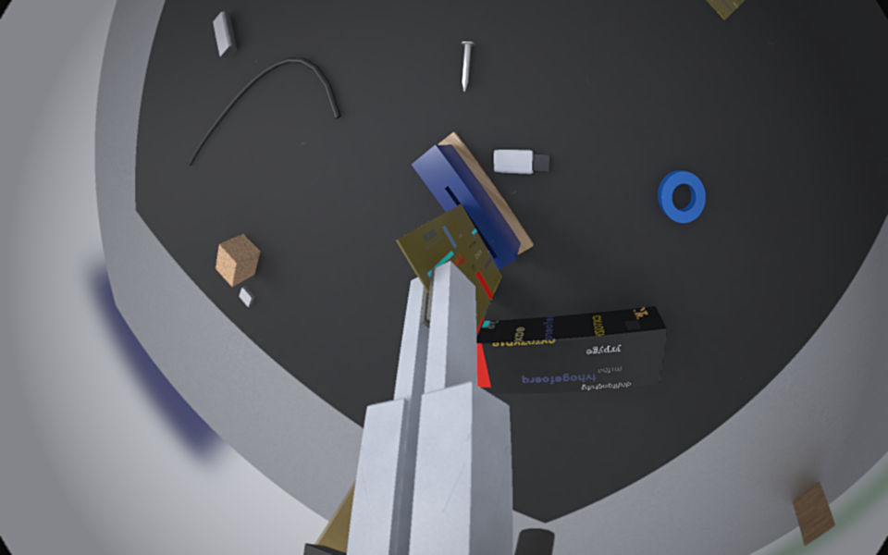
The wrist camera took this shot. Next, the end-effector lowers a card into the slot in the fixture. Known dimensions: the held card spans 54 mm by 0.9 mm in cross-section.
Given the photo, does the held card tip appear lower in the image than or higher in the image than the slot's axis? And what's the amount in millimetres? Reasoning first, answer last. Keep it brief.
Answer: Tip at (481, 240), slot at (471, 222)
Gap along the axis ≈ 2.2 mm
Pushed straight in, it lands at (482, 239)
Its miss has a component of 16.1 px down in the image
Scale that way ≈ 1.49 px/mm
Offset = 16.1 / 1.49 = 10.8 mm
So: 10.8 mm lower
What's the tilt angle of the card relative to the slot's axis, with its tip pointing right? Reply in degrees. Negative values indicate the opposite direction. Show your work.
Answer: Tip at (481, 240)
50 mm back along its center line: (458, 267)
If it were straight, that would be at (461, 270)
The difference has a component of 2.8 px left
At about 1.95 px/mm, that's 2.8 / 1.95 = 1.4 mm
Its back end leans asin(1.4 / 50) = 2° that way, so its tip points right
So: 2
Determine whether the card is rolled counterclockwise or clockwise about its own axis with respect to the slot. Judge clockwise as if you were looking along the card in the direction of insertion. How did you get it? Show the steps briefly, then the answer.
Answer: Across its tip, its midline runs from (461, 206) to (500, 275)
Matched to the slot, that would run from (459, 207) to (503, 273)
So it's rolled about 5° clockwise
So: clockwise
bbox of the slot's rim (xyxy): [444, 185, 498, 259]
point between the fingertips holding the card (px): (443, 281)
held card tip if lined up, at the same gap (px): (470, 223)
